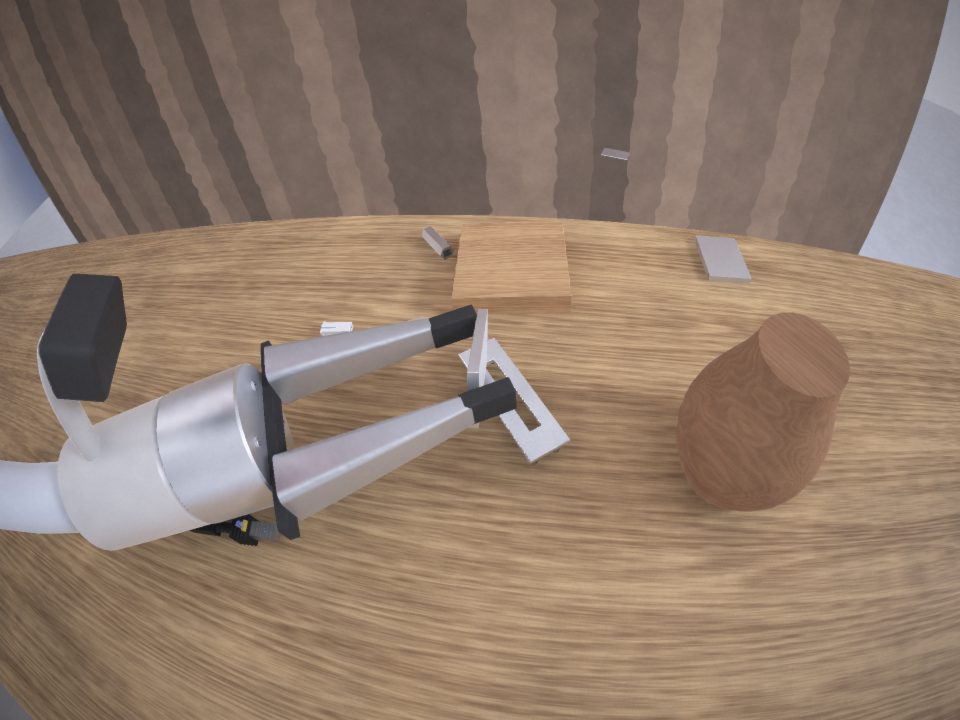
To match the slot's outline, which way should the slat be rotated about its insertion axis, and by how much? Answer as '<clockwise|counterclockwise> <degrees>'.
counterclockwise 32
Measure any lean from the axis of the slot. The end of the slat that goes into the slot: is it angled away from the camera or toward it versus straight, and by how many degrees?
Toward the camera, 12°
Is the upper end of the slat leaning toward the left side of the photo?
No
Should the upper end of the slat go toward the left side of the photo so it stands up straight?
Yes
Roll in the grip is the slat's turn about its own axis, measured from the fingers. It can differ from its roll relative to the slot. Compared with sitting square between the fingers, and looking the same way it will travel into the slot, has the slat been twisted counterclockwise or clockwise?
clockwise
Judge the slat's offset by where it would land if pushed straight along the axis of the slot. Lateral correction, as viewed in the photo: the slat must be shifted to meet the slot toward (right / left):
Right
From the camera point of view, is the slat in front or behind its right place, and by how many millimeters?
In front, 6 mm
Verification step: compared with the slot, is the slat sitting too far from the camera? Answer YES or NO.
NO
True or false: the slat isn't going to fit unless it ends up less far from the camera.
False
